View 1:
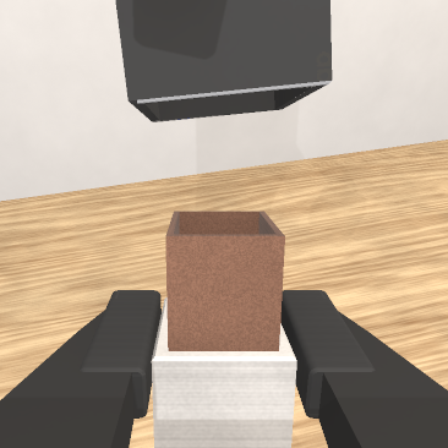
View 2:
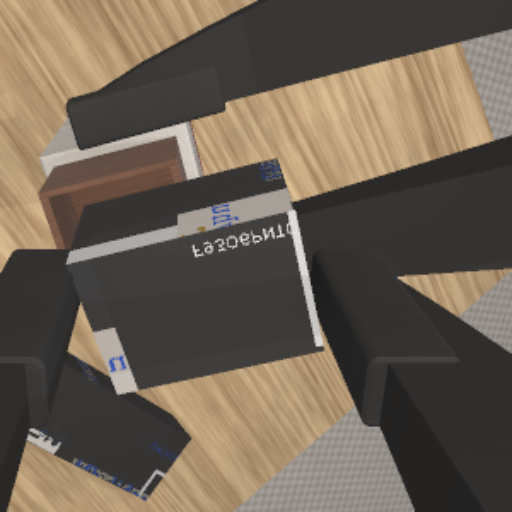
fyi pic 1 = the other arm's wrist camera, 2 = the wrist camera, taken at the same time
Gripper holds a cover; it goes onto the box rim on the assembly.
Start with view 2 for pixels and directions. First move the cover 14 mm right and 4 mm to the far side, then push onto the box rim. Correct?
Not yet. That move goes the wrong way. Swing the cover's tail end 6° to the near side, pivoting on its leading end. Shift the cover 14 mm left and 4 mm to the far side. Then slide it straight on.

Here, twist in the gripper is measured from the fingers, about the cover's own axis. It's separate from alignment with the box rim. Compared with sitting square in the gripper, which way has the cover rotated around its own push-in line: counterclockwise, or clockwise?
It has rotated counterclockwise, by 16 degrees.

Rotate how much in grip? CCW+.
-16°
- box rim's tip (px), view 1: (221, 221)
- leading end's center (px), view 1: (222, 107)
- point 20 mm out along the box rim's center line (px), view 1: (223, 110)
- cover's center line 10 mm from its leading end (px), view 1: (216, 34)
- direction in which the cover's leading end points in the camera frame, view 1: [0.10, 0.96, 0.27]
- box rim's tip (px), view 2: (120, 222)
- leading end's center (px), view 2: (197, 244)
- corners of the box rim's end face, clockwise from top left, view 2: (37, 193), (177, 158), (200, 249), (68, 281)
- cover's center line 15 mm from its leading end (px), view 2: (198, 289)
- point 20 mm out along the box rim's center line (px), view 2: (113, 260)
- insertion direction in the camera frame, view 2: [-0.02, -0.38, 0.92]
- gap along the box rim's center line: 20 mm
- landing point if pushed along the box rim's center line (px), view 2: (193, 208)
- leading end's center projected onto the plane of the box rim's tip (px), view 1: (220, 237)
